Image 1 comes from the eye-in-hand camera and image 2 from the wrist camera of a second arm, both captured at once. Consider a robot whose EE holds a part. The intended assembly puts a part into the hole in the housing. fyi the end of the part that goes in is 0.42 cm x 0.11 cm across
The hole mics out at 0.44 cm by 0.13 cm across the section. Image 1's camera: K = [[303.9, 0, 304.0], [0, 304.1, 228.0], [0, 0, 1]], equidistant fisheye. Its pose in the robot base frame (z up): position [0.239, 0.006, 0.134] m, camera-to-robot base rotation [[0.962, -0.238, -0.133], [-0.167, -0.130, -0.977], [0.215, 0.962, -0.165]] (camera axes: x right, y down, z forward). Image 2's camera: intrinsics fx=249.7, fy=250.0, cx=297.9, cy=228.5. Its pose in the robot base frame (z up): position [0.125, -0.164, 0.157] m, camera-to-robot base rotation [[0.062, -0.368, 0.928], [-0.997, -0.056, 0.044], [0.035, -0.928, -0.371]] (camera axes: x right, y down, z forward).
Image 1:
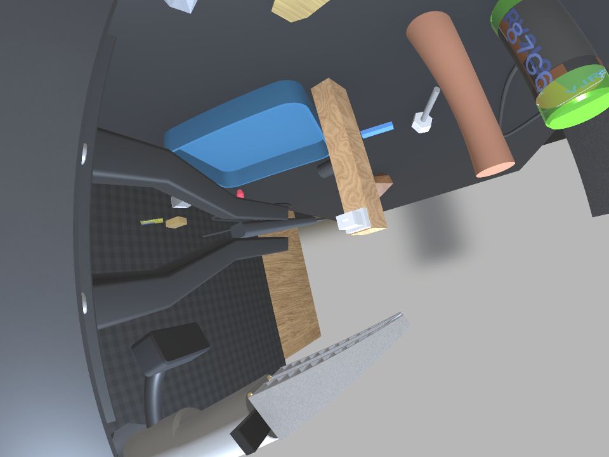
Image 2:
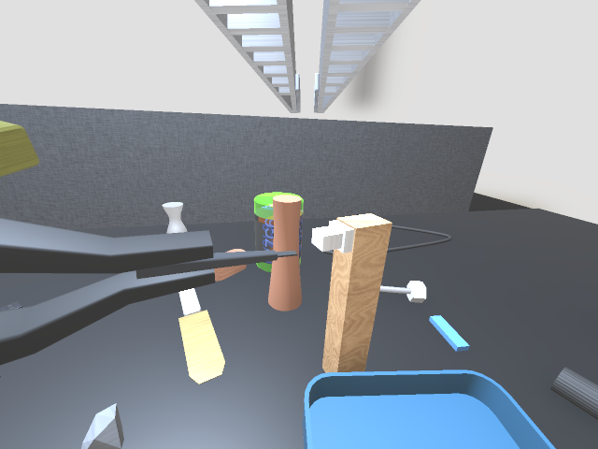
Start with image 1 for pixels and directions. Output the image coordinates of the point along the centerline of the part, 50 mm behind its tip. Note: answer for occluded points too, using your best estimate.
(258, 228)

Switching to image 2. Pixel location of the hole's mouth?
(317, 239)

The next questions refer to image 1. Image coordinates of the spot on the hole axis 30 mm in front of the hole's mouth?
(314, 219)

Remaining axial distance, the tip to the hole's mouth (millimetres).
14.4 mm

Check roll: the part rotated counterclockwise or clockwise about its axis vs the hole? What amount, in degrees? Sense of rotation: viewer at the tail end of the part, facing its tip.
Unclear from this view: somewhere between 17.0 deg clockwise and 19.0 deg counterclockwise. I'd look again from closer, or from another side.

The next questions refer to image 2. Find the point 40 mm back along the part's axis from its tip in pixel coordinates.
(203, 261)

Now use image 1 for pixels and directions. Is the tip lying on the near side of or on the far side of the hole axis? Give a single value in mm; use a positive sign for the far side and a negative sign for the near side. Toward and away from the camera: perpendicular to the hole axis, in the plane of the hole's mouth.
+5.9

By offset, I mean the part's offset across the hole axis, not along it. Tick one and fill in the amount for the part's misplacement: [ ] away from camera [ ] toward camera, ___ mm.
Away from camera, 5.9 mm

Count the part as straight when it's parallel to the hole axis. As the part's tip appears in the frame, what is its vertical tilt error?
Tip tilted up

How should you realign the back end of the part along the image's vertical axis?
Tilt it up

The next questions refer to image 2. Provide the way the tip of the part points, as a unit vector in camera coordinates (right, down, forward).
[0.89, -0.04, 0.45]

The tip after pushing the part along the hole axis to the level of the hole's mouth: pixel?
(322, 248)

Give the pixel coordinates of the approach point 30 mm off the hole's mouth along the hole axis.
(259, 249)

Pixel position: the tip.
(295, 253)

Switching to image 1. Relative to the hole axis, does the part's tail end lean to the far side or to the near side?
near side

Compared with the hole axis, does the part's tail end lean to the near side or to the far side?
near side

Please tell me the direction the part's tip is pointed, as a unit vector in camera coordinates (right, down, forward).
[0.59, -0.10, 0.80]

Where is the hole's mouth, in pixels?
(345, 220)

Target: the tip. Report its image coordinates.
(322, 219)

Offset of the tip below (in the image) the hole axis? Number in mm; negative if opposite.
-0.1

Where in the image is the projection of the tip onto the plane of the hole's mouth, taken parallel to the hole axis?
(336, 219)
